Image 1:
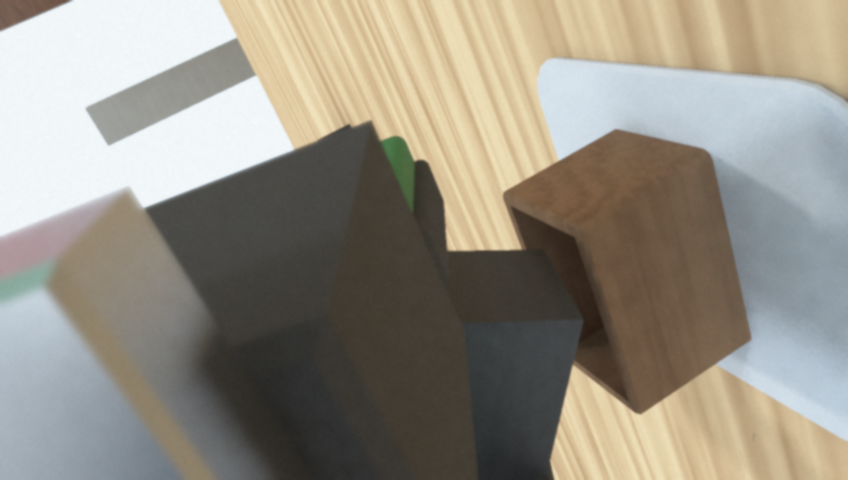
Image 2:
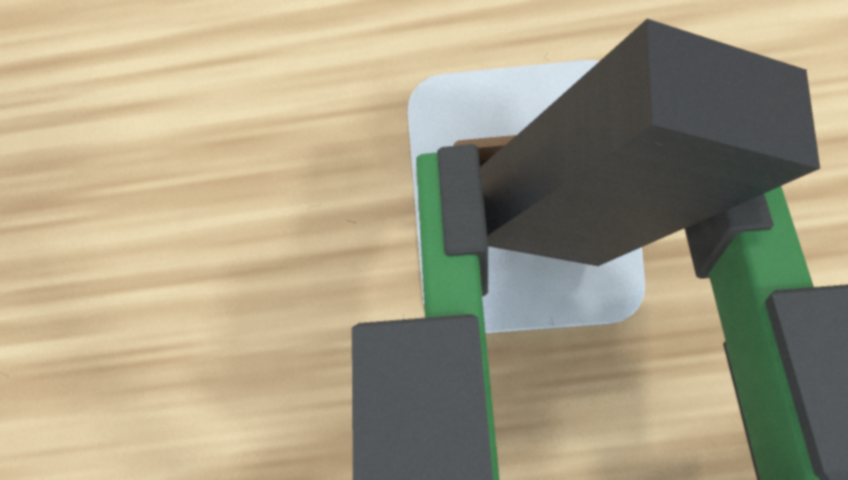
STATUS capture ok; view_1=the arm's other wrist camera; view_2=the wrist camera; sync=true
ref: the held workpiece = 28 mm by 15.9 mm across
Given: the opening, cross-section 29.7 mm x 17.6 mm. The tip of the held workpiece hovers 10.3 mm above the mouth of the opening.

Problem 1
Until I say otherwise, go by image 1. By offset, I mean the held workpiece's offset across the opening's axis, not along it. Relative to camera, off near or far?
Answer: Near
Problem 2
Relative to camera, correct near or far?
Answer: Far
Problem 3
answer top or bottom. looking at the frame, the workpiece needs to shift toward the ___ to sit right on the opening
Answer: top
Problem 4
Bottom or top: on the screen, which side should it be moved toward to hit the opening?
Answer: top
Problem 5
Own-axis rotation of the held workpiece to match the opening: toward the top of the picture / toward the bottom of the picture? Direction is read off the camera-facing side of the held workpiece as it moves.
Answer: up
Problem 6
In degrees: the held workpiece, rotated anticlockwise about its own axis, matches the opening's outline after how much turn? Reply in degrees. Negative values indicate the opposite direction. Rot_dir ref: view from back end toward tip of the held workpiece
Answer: 11
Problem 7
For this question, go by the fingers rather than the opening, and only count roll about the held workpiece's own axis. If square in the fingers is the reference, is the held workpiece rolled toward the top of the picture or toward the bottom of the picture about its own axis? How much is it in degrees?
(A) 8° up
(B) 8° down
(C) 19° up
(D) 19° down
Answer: B
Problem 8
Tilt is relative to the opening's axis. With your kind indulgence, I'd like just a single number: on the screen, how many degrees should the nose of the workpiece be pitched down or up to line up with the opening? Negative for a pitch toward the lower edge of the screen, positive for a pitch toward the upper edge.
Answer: +28°
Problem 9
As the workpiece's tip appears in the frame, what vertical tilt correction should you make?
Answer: Tip tilted up
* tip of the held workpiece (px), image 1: [544, 365]
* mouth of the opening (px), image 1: [568, 302]
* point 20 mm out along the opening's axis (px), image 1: [457, 371]
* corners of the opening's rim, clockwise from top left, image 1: [509, 205], [574, 237], [629, 402], [564, 352]
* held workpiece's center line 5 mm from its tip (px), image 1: [509, 367]
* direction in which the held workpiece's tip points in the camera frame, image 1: [0.99, -0.01, 0.17]
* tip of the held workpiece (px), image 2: [538, 218]
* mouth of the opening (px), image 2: [533, 182]
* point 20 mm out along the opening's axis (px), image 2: [543, 170]
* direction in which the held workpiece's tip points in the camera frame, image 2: [-0.35, 0.29, 0.89]
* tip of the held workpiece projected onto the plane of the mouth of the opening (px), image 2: [533, 221]
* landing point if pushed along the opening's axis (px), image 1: [604, 328]
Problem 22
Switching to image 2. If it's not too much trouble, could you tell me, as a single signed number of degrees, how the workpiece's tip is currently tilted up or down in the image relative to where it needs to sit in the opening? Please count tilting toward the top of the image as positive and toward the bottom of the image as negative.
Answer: -15°
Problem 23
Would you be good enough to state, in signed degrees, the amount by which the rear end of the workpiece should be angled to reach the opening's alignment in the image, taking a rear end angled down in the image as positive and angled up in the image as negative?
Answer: +15°
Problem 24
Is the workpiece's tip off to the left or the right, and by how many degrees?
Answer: The left, 24°
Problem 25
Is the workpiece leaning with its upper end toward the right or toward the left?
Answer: Its upper end is leaning toward the right.
